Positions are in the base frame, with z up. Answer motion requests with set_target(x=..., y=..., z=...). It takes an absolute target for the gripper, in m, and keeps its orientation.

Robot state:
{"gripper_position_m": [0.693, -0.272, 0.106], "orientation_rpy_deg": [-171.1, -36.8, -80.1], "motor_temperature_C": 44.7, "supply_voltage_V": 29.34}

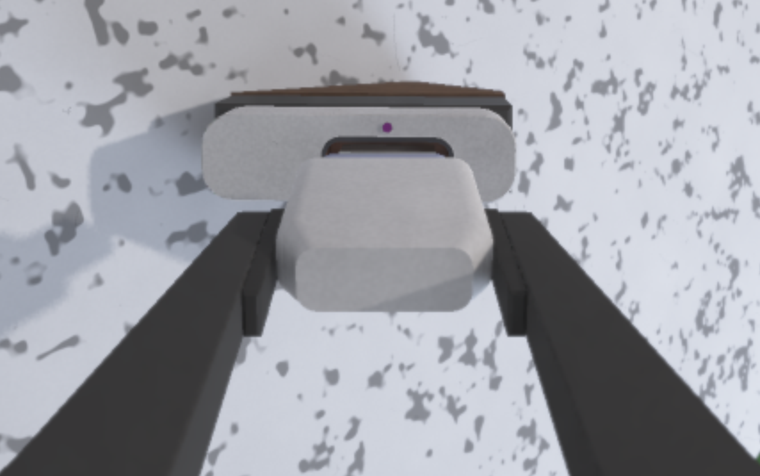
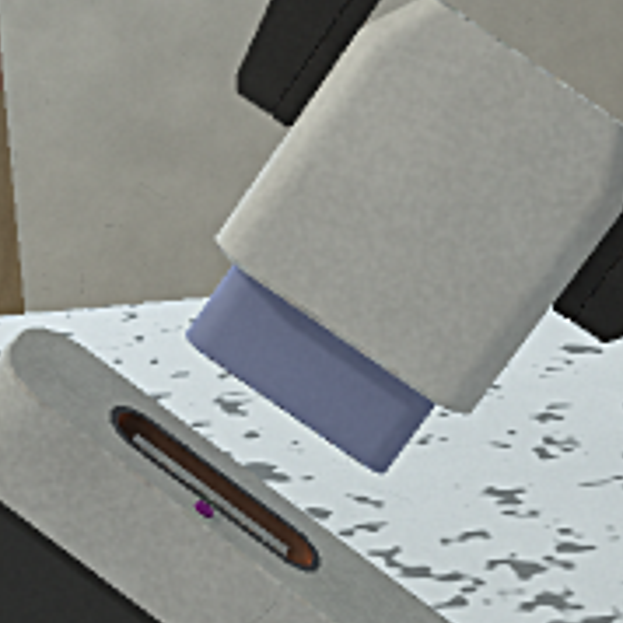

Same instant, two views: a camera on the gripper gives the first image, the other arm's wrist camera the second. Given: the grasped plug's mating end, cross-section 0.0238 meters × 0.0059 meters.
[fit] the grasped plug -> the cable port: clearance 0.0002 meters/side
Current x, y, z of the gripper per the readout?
[0.693, -0.272, 0.106]

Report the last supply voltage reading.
29.34 V
